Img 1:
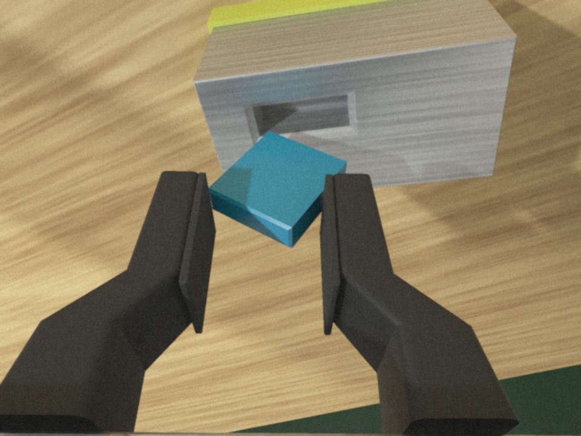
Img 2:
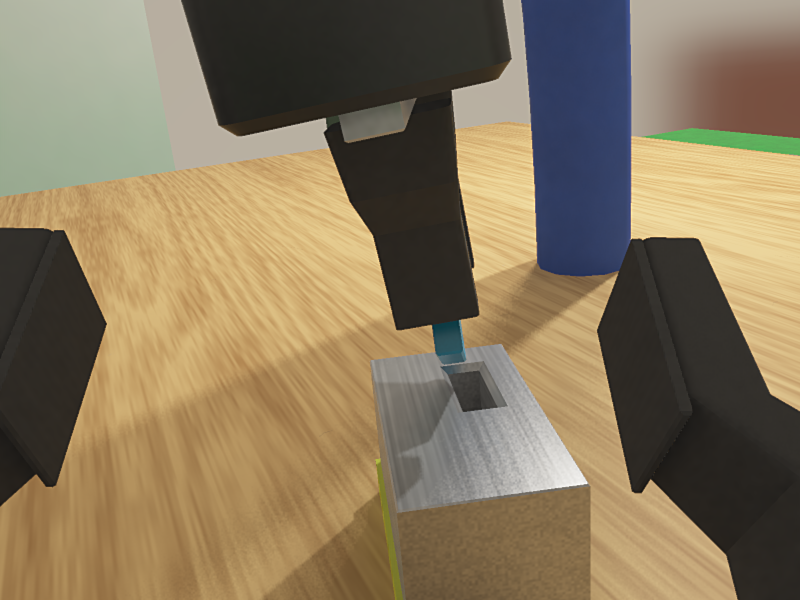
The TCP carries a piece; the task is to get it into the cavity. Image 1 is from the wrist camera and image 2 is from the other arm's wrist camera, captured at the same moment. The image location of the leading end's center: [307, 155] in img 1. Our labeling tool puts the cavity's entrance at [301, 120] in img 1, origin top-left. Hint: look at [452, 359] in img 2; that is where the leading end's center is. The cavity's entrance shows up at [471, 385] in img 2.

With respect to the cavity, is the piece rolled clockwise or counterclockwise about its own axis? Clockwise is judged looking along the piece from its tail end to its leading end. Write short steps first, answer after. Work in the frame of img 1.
Across its leading end, its midline runs from [273, 141] to [344, 170]
Matched to the cavity, that would run from [273, 146] to [344, 164]
So it's rolled about 10° clockwise
=> Clockwise
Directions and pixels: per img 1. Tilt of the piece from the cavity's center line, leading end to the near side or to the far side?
Near side
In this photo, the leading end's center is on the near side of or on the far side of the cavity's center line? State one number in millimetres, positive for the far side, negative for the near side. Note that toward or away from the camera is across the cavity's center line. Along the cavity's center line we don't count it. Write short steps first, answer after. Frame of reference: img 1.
Img 1: leading end at [307, 155], cavity at [301, 120]
Img 2: leading end at [452, 359], cavity at [471, 385]
Let g be the gap along the axis, d the offset away from img 1's camera, and s the offset to the right in img 1
s ≈ 1.7 mm
In img 1 it looks 9.2 mm out along the axis: 0.52 g + 0.85 d - 0.01 s = 9.2
In img 2 it looks 7.6 mm out along the axis: 0.89 g - 0.01 d - 0.45 s = 7.6
Solving: g = 9.5 mm, d = 5.1 mm
=> 5.1
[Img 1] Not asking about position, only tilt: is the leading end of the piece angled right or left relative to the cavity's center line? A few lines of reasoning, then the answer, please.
Leading end at [307, 155]
20 mm back along its center line: [265, 200]
If it were straight, that would be at [307, 203]
The difference has a component of 42.4 px left
At about 4.1 px/mm, that's 42.4 / 4.1 = 10.3 mm
Its tail end leans asin(10.3 / 20) = 31° that way, so its leading end points right
=> Right
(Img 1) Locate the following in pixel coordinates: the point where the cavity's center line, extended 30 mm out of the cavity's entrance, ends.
[300, 189]
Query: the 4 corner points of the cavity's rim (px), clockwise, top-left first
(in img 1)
[251, 110], [347, 98], [350, 129], [259, 140]
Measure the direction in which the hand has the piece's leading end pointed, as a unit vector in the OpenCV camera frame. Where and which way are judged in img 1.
[0.54, -0.63, 0.56]
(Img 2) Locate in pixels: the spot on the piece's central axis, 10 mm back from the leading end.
[447, 324]
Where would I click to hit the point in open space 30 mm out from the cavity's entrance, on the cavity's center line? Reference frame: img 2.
[465, 287]
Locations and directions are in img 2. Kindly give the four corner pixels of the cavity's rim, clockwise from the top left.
[447, 368], [478, 364], [499, 403], [463, 408]
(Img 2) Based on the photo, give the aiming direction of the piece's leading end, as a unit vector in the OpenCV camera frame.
[0.12, 0.97, -0.20]
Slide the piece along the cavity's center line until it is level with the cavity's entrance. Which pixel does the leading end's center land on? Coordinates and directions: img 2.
[454, 389]
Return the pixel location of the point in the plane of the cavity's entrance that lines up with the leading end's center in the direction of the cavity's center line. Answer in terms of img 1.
[307, 135]
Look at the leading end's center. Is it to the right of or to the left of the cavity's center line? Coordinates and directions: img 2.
Left
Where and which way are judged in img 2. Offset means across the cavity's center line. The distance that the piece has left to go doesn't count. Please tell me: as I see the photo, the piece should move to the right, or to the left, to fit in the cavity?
To the right
